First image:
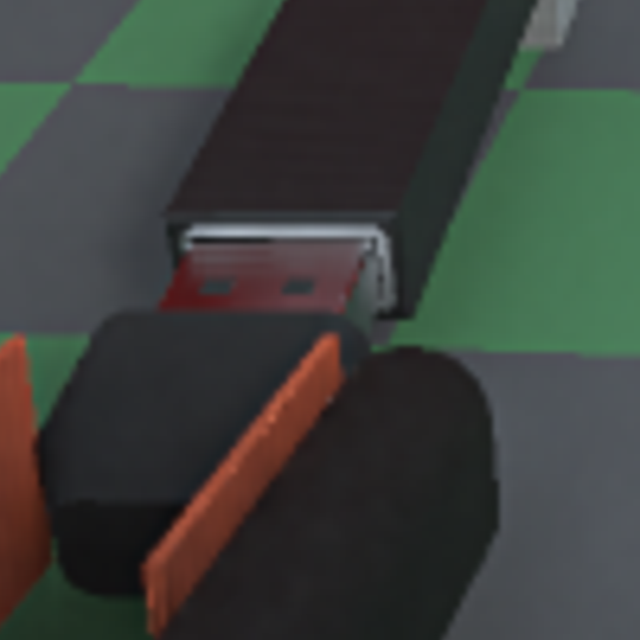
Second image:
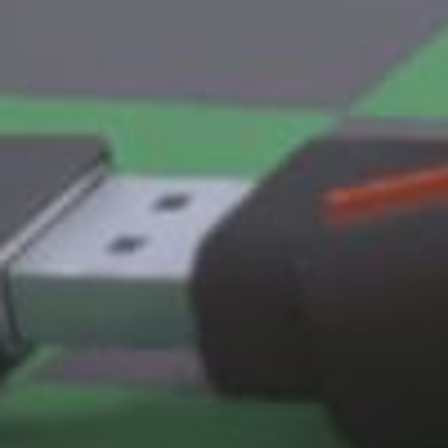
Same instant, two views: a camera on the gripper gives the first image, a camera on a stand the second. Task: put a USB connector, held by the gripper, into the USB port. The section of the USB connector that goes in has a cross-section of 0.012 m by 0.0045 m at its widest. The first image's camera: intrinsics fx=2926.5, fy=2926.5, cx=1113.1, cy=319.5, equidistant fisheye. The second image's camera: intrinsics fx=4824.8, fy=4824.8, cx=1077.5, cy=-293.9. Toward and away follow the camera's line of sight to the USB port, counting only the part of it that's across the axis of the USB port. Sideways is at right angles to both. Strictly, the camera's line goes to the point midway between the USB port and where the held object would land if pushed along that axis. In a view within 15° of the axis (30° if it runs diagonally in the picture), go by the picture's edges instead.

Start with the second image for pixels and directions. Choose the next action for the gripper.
It's lined up and straight, so push it straight in.
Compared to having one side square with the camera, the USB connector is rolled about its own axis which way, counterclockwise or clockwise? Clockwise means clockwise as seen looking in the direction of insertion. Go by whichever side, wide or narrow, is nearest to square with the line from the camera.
Counterclockwise
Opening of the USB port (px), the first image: (287, 269)
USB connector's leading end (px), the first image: (286, 271)
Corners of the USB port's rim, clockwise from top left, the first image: (188, 237), (376, 235), (386, 301), (200, 303)
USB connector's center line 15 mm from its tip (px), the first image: (225, 400)
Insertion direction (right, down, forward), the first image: [-0.01, -0.52, 0.86]
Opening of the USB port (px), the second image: (58, 259)
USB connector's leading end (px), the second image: (61, 259)
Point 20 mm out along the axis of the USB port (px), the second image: (398, 268)
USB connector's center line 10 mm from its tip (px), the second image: (229, 264)
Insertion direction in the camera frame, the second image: [-0.96, 0.01, 0.30]
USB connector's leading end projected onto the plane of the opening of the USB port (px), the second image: (58, 259)
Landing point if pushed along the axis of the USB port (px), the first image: (287, 269)
